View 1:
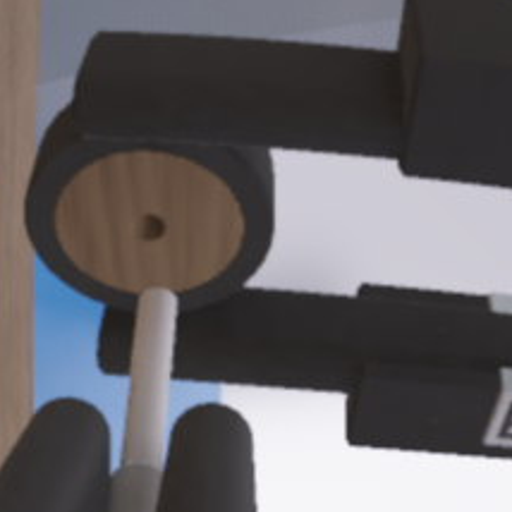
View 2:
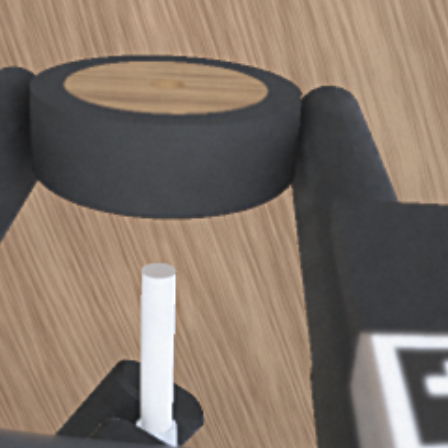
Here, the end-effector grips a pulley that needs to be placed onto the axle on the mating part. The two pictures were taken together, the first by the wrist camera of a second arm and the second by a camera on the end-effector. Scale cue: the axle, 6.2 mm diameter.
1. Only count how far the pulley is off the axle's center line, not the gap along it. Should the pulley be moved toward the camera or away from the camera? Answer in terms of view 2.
toward the camera
